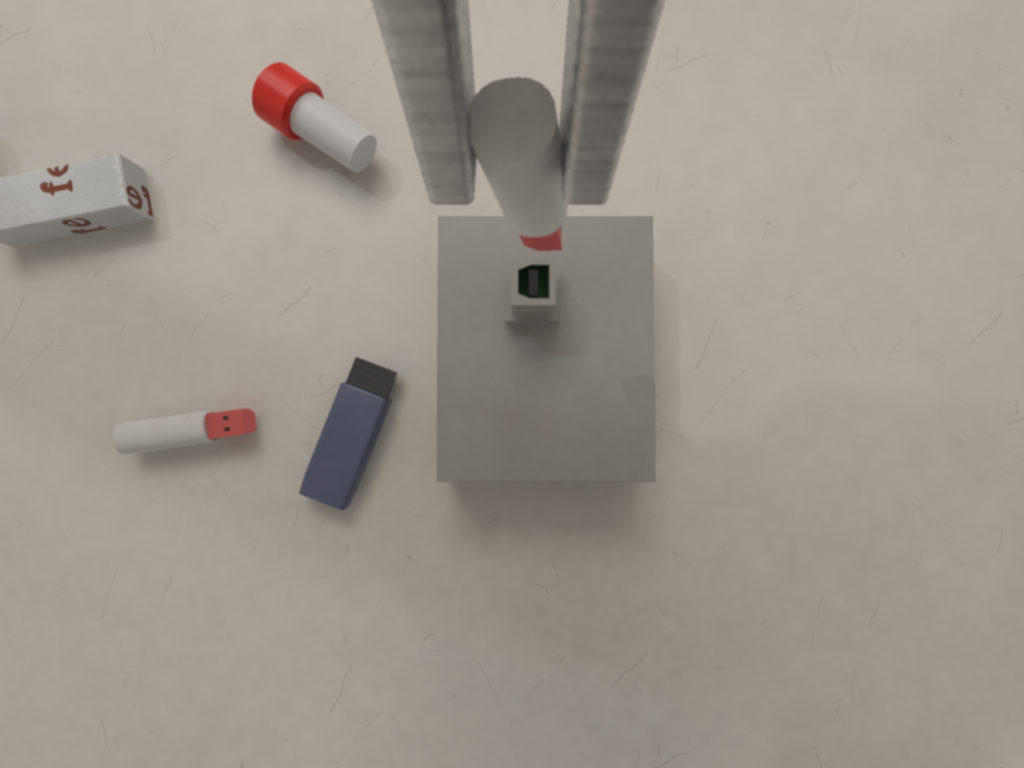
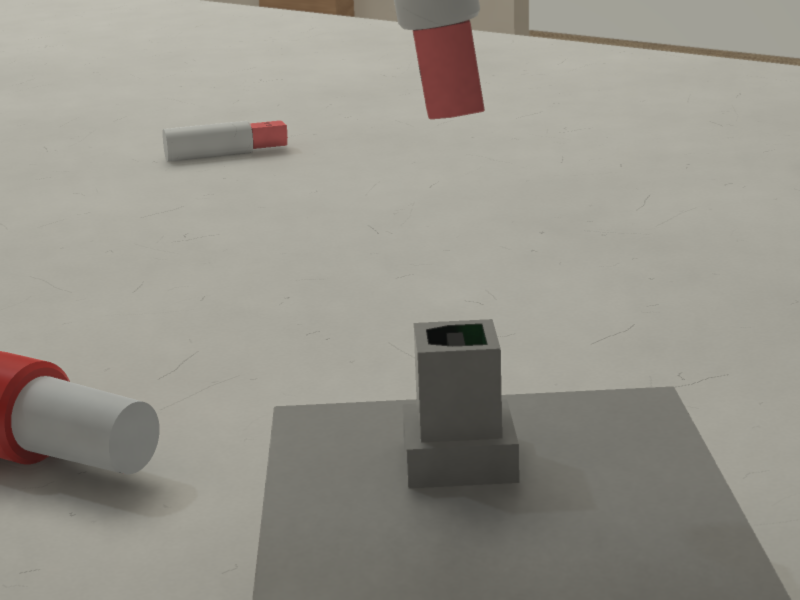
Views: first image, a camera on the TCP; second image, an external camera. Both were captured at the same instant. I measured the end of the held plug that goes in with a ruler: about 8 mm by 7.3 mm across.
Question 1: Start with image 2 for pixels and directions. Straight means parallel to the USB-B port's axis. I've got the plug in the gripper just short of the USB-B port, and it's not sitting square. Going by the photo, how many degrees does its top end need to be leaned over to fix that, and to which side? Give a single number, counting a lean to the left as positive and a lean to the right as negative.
-8°
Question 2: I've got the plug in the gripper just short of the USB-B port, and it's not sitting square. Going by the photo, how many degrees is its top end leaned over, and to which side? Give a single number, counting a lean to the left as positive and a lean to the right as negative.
8°
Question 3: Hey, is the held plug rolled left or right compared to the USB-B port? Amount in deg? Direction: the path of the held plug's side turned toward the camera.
0°
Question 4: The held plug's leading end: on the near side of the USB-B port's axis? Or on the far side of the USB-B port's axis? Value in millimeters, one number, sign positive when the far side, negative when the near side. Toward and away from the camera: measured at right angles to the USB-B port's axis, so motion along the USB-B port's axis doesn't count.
2.8
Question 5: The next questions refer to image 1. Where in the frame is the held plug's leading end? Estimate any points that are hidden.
(542, 230)
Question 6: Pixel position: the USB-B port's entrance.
(533, 281)
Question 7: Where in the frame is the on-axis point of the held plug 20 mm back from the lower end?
(531, 189)
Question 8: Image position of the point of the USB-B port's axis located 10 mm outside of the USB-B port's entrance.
(534, 271)
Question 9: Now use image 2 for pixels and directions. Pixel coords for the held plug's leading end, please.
(455, 110)
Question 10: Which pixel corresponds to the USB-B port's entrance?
(455, 335)
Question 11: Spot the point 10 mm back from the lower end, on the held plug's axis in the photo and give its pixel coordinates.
(442, 35)
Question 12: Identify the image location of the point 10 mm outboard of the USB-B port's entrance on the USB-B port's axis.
(453, 265)
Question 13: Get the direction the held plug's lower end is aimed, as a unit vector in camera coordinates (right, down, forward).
[0.18, 0.93, 0.33]
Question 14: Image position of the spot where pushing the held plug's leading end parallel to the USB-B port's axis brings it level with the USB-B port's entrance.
(461, 328)
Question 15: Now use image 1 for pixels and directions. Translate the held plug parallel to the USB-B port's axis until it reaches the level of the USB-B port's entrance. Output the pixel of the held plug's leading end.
(537, 270)
